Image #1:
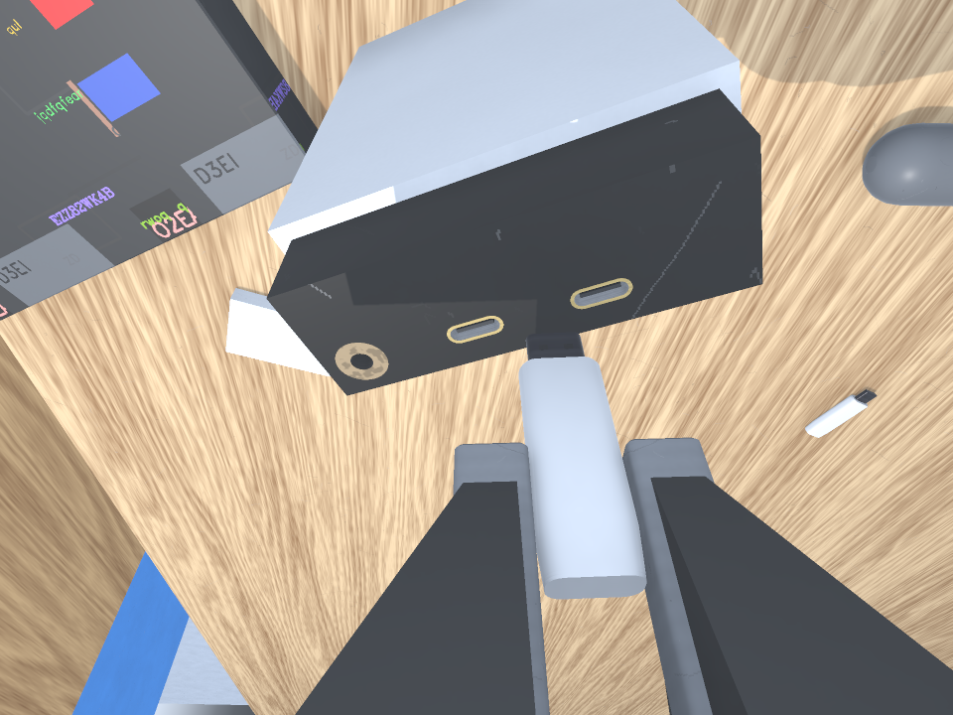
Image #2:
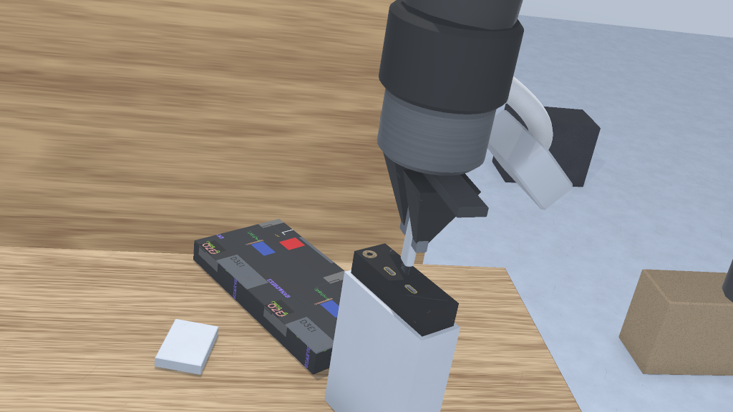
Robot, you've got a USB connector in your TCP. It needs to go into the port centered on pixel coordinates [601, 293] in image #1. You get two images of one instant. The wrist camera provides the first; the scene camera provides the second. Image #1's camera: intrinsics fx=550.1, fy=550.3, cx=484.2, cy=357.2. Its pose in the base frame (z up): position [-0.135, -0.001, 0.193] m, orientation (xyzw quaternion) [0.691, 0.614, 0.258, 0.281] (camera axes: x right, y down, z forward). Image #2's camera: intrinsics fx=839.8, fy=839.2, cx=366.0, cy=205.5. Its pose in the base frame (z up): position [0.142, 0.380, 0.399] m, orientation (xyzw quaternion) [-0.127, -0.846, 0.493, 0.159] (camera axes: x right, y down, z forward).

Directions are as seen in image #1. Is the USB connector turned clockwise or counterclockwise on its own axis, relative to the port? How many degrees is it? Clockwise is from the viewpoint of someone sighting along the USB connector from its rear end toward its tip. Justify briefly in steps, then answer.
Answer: Across its tip, its midline runs from x=525, y=339 to x=579, y=336
Matched to the port, that would run from x=527, y=345 to x=579, y=330
So it's rolled about 18° clockwise
Answer: clockwise, 18 deg

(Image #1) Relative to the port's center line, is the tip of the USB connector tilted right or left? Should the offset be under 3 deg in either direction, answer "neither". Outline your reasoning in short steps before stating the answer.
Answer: Tip at x=552, y=338
30 mm back along its center line: x=583, y=515
If it were straight, that would be at x=579, y=518
The difference has a component of 4.3 px right
At about 8.92 px/mm, that's 4.3 / 8.92 = 0.5 mm
Its rear end leans asin(0.5 / 30) = 1° that way, so its tip points left
Answer: neither

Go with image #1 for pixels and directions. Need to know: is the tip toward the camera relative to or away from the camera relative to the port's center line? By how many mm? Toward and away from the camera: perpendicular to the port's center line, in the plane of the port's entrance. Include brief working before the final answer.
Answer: Image #1: tip at x=552, y=338, port at x=601, y=293
Image #2: tip at x=404, y=271, port at x=410, y=289
Let g be the gap along the axis, d the offset away from image #1's camera, and s the offset to the right in image #1
s ≈ -8.5 mm
In image #1 it looks 4.5 mm out along the axis: 0.64 g + 0.76 d + 0.06 s = 4.5
In image #2 it looks 9.7 mm out along the axis: 0.84 g - 0.34 d - 0.41 s = 9.7
Solving: g = 7.5 mm, d = 0.3 mm
Answer: away, 0.3 mm

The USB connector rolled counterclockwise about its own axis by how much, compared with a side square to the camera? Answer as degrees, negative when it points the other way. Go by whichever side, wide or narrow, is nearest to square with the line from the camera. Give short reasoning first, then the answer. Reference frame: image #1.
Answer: Across its tip, its midline runs from x=525, y=339 to x=579, y=336
Square to the camera, that would run from x=526, y=342 to x=579, y=333
So it's rolled about 10° clockwise
Answer: -10
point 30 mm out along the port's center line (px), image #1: x=641, y=450
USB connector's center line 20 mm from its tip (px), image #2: x=410, y=243
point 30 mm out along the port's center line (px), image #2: x=419, y=246
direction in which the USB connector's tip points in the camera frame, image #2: [-0.16, 0.87, 0.47]
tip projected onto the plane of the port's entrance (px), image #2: x=402, y=281
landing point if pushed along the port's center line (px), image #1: x=548, y=306
